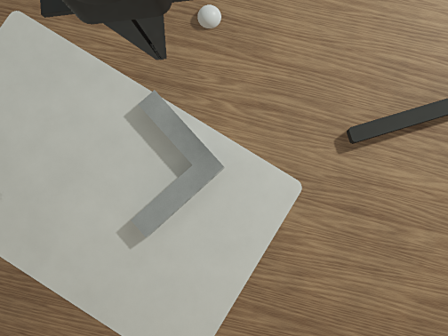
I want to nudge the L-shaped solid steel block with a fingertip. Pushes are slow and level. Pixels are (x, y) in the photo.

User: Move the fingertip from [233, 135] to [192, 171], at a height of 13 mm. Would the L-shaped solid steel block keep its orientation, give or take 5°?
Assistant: No.
